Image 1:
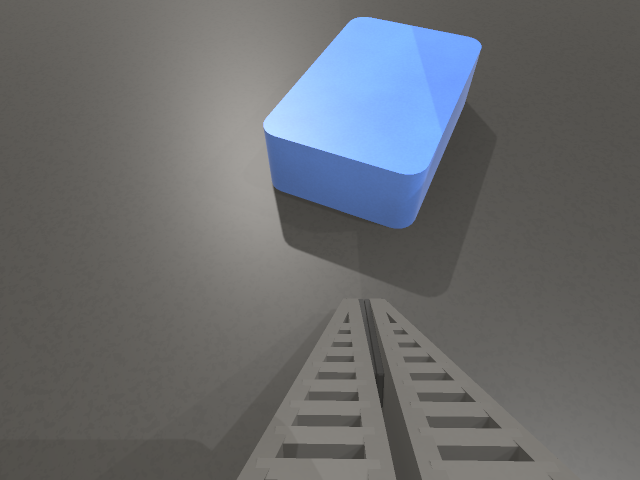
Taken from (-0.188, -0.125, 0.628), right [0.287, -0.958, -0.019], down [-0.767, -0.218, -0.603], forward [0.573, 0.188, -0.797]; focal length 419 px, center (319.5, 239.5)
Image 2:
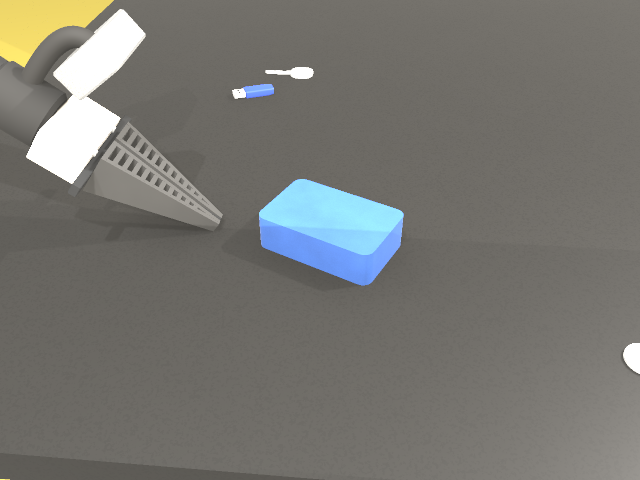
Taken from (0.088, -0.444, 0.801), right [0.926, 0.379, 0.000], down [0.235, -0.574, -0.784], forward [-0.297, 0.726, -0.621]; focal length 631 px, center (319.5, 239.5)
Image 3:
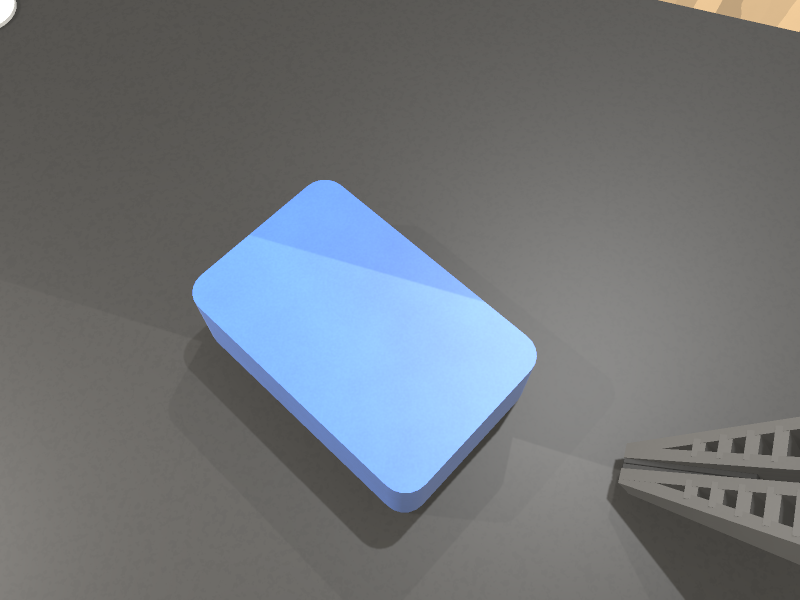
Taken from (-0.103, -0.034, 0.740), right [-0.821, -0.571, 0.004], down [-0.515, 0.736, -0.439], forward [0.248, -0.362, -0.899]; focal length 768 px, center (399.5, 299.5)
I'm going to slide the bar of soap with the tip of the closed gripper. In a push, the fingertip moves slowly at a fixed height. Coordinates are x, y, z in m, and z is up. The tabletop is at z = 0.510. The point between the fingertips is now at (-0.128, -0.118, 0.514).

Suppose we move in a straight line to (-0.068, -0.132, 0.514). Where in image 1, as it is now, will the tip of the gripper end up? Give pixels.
(434, 183)

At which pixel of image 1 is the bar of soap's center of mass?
(378, 110)

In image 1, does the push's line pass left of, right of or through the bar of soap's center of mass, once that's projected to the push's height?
Right of it

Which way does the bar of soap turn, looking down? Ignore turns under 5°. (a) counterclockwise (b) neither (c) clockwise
a
